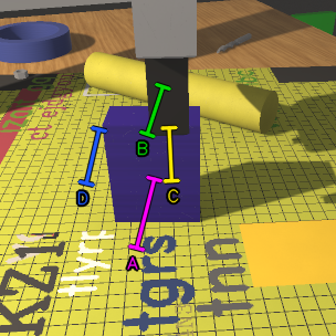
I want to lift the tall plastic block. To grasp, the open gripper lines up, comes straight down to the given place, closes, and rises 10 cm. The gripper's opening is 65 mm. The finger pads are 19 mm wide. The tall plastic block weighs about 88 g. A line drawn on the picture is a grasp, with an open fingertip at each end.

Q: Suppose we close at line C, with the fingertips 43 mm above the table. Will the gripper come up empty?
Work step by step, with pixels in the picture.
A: Open fingertips: [169, 127] and [171, 180]
Way in: clear.
The fingers overlap it by 25 mm from their tips.
Width at the pads: 27 mm
Once gripped, the pads press on it head-on.
Weight: about 88 g
Center of mass: [156, 165], 9 mm horizontally from the middle of where it's gripped
The pads can hold that.
Answer: No.
